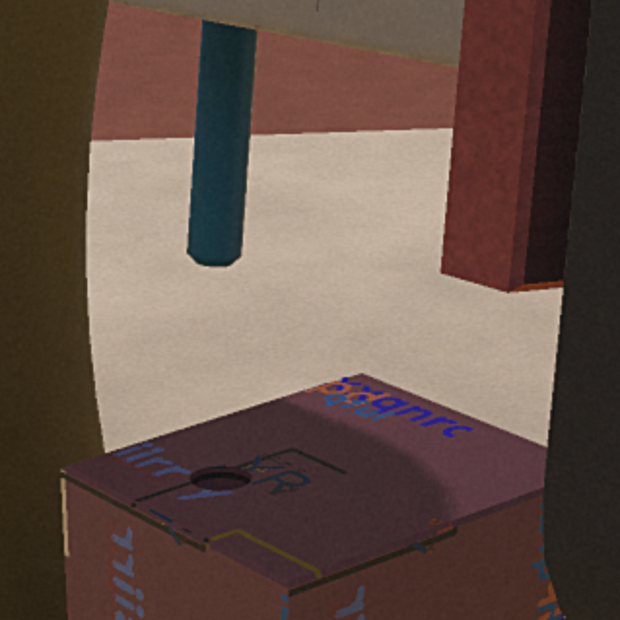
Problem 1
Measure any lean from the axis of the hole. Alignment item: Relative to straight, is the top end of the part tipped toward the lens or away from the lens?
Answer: The top end is tipped 7° away from the lens.

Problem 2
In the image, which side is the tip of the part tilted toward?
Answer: Left
